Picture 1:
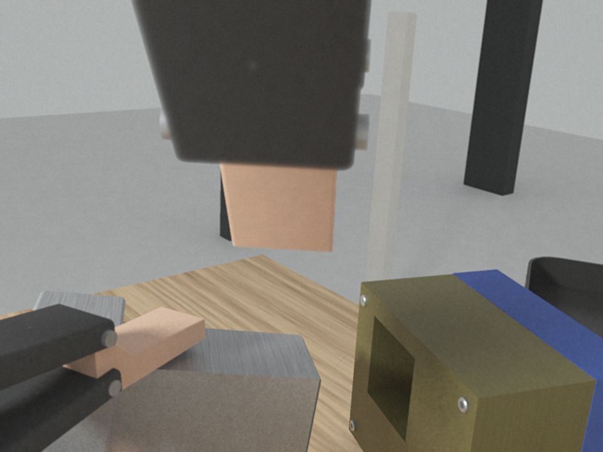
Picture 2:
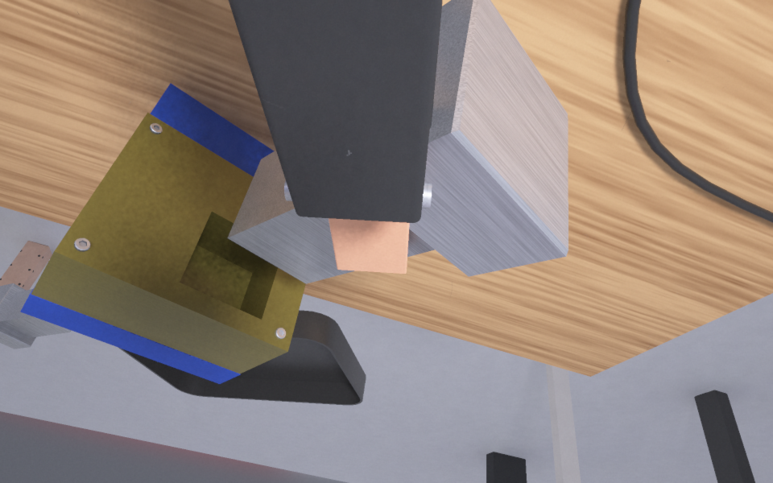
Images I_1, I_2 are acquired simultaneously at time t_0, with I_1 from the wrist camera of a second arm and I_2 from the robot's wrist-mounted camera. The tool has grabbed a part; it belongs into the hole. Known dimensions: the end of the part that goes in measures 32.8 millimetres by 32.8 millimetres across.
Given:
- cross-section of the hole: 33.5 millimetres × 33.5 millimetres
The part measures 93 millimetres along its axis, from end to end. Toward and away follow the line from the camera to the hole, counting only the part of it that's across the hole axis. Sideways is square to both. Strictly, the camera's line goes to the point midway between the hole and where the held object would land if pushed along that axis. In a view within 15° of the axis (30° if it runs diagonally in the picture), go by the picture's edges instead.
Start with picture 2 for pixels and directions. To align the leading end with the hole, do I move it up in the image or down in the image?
down

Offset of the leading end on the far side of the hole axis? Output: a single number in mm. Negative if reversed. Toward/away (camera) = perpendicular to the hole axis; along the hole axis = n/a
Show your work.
Picture 2: leading end at [282, 222], hole at [236, 264]
Picture 1: leading end at [304, 397], hole at [389, 376]
Let g be the gap along the axis, d the offset away from picture 2's camera, and s the offset downward in picture 2
s ≈ -1.6 mm
In picture 2 it looks 21.2 mm out along the axis: 0.56 g + 0.83 d + 0.01 s = 21.2
In picture 1 it looks 30.6 mm out along the axis: 0.91 g + 0.35 d + 0.21 s = 30.6
Solving: g = 32.6 mm, d = 3.5 mm
Final answer: 3.5

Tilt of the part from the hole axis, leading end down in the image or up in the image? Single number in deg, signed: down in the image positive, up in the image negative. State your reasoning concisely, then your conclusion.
Leading end at [282, 222]
50 mm back along its center line: [385, 179]
If it were straight, that would be at [372, 149]
The difference has a component of 31.1 px down in the image
At about 3.54 px/mm, that's 31.1 / 3.54 = 8.8 mm
Its tail end leans asin(8.8 / 50) = 10° that way, so its leading end points up in the image
Final answer: -10

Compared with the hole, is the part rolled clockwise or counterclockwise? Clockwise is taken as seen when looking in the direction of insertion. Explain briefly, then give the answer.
Across its leading end, its midline runs from [246, 199] to [314, 243]
Matched to the hole, that would run from [246, 198] to [314, 244]
So it's rolled about 2° counterclockwise
Final answer: counterclockwise
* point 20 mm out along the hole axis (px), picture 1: [338, 383]
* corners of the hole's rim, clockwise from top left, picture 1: [374, 315], [415, 358], [405, 442], [367, 392]
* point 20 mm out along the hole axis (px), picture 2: [261, 245]
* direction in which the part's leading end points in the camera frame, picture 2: [-0.73, 0.22, 0.65]
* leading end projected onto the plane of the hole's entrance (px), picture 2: [239, 256]
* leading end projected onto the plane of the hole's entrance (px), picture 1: [388, 386]

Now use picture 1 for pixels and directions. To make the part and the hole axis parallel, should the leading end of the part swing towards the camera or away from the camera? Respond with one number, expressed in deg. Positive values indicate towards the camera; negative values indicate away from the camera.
-2

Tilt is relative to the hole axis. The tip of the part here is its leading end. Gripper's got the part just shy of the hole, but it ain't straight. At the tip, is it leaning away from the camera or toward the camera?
Toward

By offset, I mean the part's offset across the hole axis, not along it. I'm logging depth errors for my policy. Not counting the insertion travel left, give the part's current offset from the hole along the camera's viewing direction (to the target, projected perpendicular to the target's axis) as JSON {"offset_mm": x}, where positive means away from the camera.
{"offset_mm": 2.4}

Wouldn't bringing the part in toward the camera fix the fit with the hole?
Yes
